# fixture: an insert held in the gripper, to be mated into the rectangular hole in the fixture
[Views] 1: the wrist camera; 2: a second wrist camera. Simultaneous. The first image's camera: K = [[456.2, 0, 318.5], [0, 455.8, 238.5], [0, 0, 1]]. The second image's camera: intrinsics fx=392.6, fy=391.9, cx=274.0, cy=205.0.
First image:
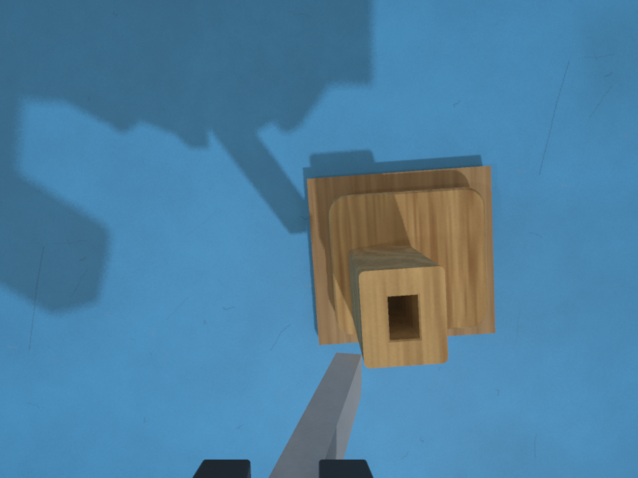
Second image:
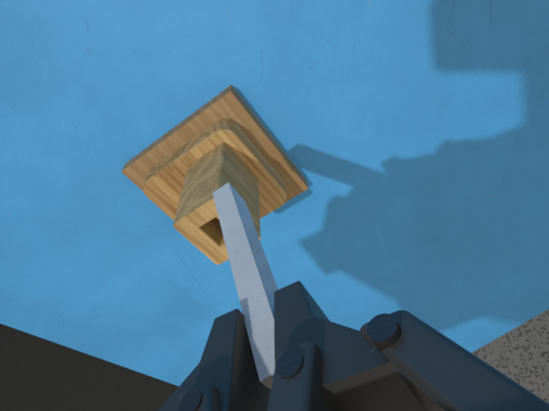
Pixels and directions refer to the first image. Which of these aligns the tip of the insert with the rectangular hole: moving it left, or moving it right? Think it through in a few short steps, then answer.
Tip at (348, 373), rectangular hole at (404, 318)
Gap along the axis ≈ 4.3 mm
Pushed straight in, it lands at (347, 366)
Its miss has a component of 69.6 px left
Scale that way ≈ 3.95 px/mm
Offset = 69.6 / 3.95 = 17.6 mm
Answer: right
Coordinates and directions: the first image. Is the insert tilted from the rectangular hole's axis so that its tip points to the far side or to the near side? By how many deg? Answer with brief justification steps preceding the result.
Tip at (348, 373)
30 mm back along its center line: (326, 429)
If it were straight, that would be at (359, 441)
The difference has a component of 20.2 px to the near side
At about 5.24 px/mm, that's 20.2 / 5.24 = 3.9 mm
Its back end leans asin(3.9 / 30) = 7° that way, so its tip points to the far side
Answer: 7° to the far side
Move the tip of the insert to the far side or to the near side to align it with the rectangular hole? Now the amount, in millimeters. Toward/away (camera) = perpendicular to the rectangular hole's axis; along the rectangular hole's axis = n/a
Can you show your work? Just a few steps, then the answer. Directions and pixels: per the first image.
The first image: tip at (348, 373), rectangular hole at (404, 318)
The second image: tip at (229, 197), rectangular hole at (217, 232)
Let g be the gap along the axis, d the offset away from the first image's camera, and s the offset to the right in the first image
s ≈ -17.6 mm
In the first image it looks 4.3 mm out along the axis: 0.33 g + 0.92 d + 0.21 s = 4.3
In the second image it looks -11.6 mm out along the axis: 0.64 g - 0.38 d + 0.66 s = -11.6
Solving: g = 4.3 mm, d = 7.2 mm
Answer: 7.2 mm to the near side
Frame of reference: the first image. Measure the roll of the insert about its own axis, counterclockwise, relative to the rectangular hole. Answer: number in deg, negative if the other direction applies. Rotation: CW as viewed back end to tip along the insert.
-4
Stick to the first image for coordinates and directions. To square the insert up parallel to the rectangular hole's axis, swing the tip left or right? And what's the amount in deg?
9° left
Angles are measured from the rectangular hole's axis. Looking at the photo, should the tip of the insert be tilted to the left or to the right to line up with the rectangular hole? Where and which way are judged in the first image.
To the left.
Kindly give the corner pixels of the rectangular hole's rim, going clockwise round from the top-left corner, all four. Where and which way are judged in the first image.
(387, 296), (418, 294), (420, 338), (389, 340)
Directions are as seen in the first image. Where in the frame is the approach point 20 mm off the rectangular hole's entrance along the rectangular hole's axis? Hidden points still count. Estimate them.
(421, 345)
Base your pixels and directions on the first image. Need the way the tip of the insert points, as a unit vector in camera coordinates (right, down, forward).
[0.20, -0.05, 0.98]
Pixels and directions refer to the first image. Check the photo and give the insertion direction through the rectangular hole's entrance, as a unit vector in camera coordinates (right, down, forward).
[0.00, -0.12, 0.99]
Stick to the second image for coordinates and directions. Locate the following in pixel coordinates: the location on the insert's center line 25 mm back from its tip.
(244, 244)
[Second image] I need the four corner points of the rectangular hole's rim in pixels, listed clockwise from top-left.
(199, 228), (215, 217), (236, 237), (219, 247)
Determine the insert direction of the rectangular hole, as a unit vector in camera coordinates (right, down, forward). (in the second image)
[-0.05, -0.59, 0.81]
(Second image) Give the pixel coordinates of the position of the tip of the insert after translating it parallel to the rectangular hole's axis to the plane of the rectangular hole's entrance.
(230, 190)
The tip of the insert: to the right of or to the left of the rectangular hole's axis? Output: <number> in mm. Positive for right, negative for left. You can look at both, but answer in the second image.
2.9
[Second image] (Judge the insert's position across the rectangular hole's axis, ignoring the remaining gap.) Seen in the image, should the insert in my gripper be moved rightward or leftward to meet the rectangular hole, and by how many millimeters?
Leftward, 2.9 mm
